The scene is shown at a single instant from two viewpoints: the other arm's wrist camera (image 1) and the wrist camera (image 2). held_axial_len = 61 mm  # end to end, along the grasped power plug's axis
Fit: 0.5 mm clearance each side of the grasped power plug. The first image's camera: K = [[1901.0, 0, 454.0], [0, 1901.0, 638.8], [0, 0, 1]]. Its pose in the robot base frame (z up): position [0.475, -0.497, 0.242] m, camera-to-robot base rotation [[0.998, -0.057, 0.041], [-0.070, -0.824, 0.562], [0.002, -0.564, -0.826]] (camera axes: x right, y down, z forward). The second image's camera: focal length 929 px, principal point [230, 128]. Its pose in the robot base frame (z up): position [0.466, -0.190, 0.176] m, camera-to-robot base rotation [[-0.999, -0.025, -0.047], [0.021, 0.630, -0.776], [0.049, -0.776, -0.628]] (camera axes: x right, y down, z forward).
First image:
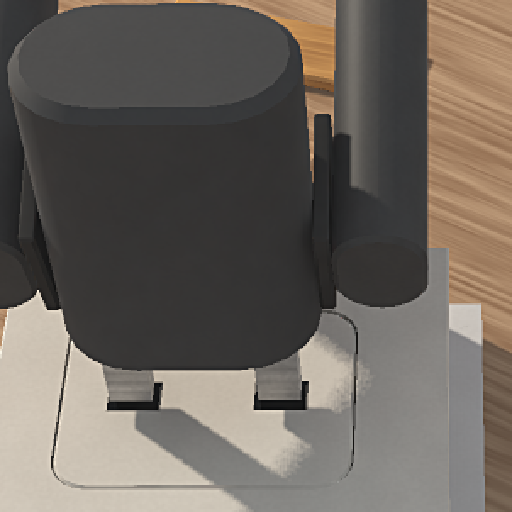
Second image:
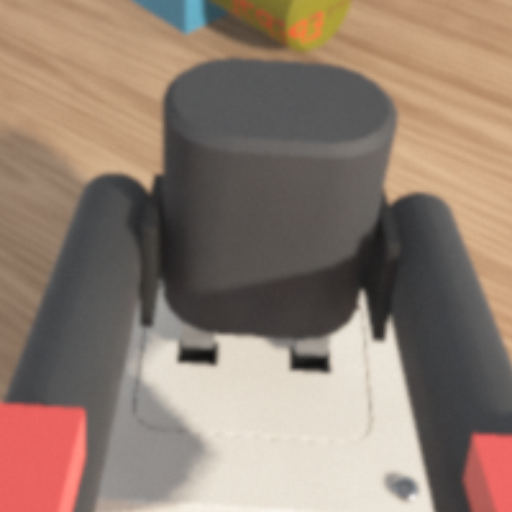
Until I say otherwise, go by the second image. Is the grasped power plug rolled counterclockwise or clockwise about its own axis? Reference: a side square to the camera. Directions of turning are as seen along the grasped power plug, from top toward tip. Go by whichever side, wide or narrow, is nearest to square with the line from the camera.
counterclockwise
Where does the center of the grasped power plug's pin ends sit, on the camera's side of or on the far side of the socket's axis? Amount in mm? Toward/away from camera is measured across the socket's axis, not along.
far side, 1.2 mm
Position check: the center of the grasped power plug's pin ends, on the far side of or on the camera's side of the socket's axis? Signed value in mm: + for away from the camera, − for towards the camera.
1.2
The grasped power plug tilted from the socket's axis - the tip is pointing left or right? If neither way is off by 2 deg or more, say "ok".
ok
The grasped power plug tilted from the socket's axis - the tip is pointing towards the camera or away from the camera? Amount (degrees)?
away, 1 deg
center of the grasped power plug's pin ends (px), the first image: [206, 392]
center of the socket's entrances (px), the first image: [208, 396]
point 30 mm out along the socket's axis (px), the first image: [185, 250]
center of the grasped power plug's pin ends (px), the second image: [254, 344]
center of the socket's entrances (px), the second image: [254, 356]
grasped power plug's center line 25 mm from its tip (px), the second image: [263, 257]
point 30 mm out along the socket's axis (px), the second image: [265, 250]
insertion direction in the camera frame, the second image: [-0.05, 0.78, 0.63]
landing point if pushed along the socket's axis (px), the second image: [253, 351]
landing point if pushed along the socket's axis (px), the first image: [208, 402]
